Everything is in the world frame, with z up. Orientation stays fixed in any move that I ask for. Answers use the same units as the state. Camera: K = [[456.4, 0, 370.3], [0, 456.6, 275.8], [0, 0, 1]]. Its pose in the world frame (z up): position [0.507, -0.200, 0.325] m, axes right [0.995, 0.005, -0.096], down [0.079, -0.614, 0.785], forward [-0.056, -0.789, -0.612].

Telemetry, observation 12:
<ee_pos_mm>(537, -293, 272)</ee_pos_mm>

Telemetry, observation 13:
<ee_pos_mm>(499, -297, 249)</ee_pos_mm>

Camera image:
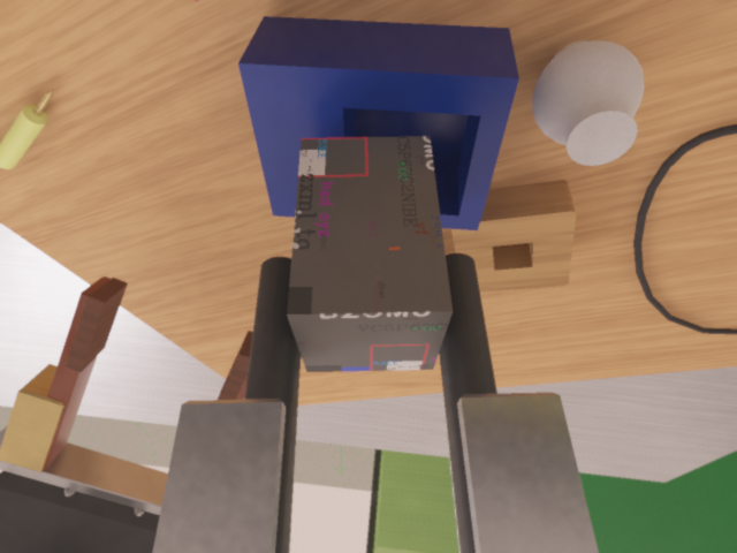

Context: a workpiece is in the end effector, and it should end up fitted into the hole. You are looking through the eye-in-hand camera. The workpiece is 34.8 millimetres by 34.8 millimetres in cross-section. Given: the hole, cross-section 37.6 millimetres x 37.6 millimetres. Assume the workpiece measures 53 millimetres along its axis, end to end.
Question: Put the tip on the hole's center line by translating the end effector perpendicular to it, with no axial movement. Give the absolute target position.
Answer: (511, -295, 249)
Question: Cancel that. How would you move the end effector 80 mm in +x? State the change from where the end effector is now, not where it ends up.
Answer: (80, 0, 0)
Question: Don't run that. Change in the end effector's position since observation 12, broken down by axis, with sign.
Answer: (-38, -4, -23)
